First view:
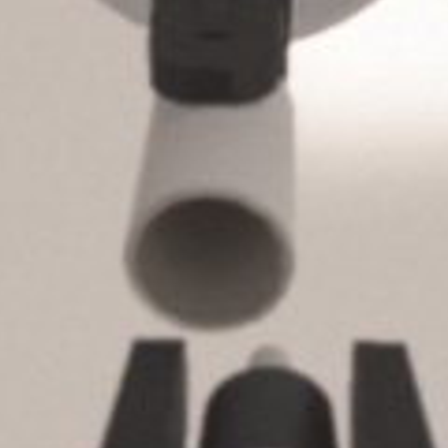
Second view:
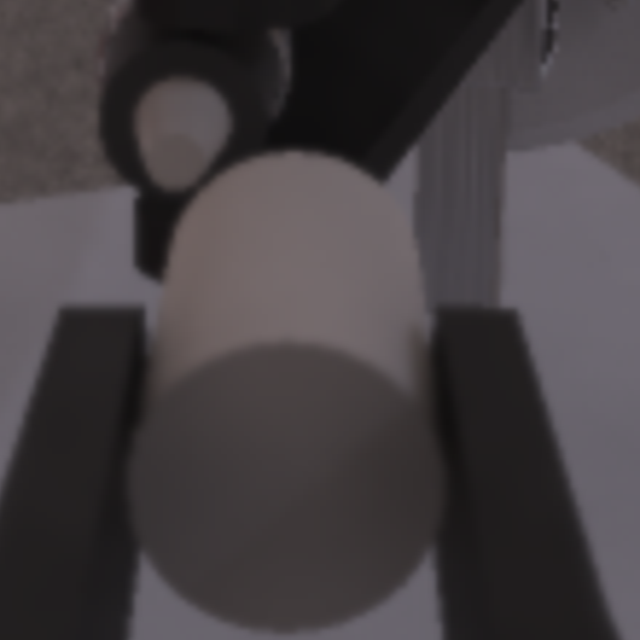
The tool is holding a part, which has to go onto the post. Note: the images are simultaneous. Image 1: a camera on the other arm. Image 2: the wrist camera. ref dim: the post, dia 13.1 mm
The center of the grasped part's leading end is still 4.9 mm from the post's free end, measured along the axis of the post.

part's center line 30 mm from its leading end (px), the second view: (287, 463)

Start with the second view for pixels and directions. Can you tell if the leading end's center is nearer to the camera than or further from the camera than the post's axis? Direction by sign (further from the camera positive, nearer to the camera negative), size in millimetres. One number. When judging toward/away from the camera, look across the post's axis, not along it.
+5.0

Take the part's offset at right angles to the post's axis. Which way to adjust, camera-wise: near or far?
Near.

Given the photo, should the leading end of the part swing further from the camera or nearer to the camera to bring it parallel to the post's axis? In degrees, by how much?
0°

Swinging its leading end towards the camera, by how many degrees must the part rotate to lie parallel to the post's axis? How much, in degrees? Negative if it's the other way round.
0
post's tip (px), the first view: (269, 362)
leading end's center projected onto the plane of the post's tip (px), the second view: (295, 245)
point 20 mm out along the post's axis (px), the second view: (155, 265)
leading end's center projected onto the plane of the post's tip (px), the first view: (206, 290)
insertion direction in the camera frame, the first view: [0.01, 0.51, -0.86]
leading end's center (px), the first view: (209, 263)
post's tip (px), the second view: (175, 161)
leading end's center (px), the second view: (294, 270)

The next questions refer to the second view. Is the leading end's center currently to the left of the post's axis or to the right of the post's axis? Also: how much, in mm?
right, 8.5 mm

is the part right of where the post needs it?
yes
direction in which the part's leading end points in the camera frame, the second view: [-0.03, -0.27, 0.96]
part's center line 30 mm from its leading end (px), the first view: (222, 128)

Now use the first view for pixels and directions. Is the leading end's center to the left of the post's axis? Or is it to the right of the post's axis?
left

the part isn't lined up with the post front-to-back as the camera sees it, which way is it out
forward, toward the camera
